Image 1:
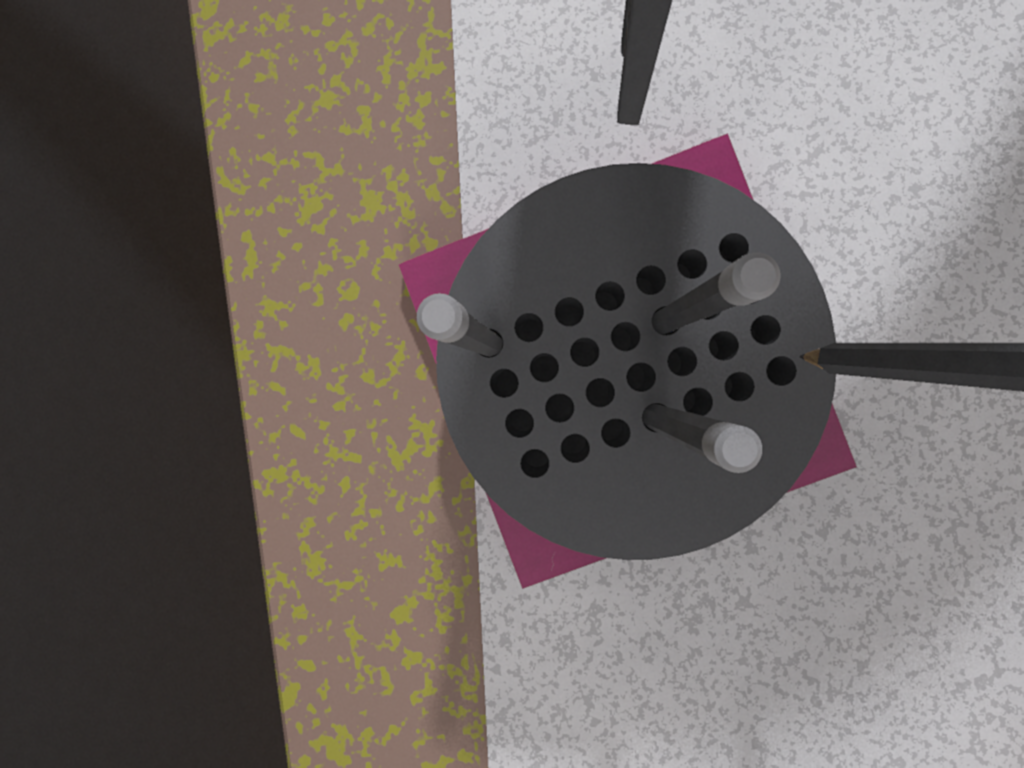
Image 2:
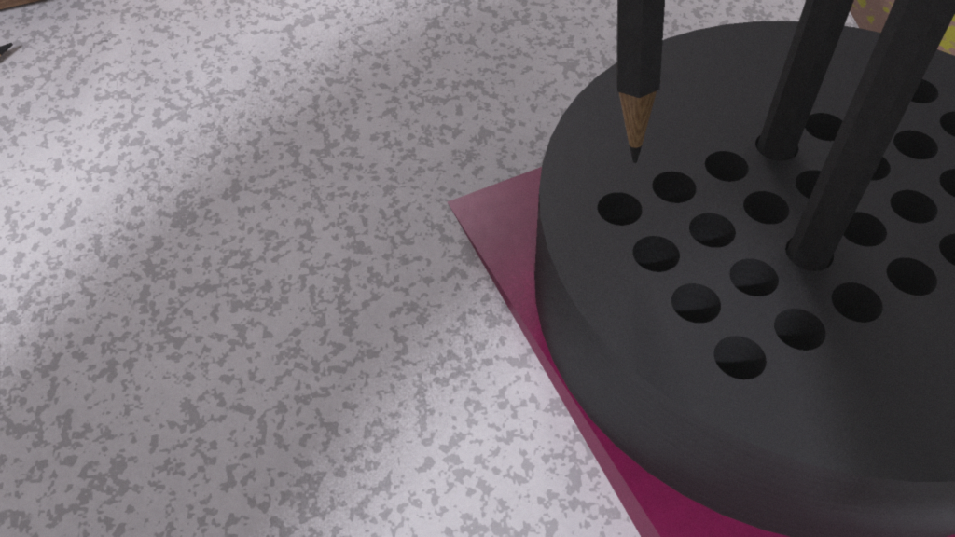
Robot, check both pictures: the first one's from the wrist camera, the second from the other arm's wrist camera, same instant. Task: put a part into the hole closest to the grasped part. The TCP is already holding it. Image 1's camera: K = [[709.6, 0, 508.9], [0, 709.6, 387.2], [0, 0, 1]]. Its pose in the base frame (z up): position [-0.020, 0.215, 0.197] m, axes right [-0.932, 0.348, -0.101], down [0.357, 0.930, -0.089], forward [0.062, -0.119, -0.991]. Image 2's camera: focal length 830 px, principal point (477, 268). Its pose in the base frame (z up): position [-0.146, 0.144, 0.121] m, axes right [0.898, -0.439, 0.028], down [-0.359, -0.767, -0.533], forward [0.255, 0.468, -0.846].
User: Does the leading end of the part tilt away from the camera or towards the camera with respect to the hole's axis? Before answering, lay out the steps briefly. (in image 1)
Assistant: Leading end at (800, 356)
50 mm back along its center line: (922, 362)
If it were straight, that would be at (896, 348)
The difference has a component of 25.4 px away from the camera
At about 5.69 px/mm, that's 25.4 / 5.69 = 4.5 mm
Its back end leans asin(4.5 / 50) = 5° that way, so its leading end points towards the camera
Answer: Towards

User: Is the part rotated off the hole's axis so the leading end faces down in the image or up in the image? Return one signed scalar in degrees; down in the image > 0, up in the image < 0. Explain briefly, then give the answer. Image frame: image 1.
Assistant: Leading end at (800, 356)
50 mm back along its center line: (922, 362)
If it were straight, that would be at (896, 348)
The difference has a component of 15.0 px down in the image
At about 5.51 px/mm, that's 15.0 / 5.51 = 2.7 mm
Its back end leans asin(2.7 / 50) = 3° that way, so its leading end points up in the image
Answer: -3
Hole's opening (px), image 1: (781, 370)
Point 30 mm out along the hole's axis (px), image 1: (823, 369)
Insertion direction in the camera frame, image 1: [0.06, -0.01, 1.00]
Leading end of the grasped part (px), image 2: (635, 161)
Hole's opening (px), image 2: (619, 208)
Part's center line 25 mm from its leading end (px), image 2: (639, 34)
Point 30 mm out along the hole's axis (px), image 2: (641, 80)
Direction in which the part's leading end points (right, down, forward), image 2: [0.12, 0.64, 0.76]
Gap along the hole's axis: 15.5 mm
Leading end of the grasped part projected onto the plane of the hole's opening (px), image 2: (624, 222)
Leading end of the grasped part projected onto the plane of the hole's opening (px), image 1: (781, 358)
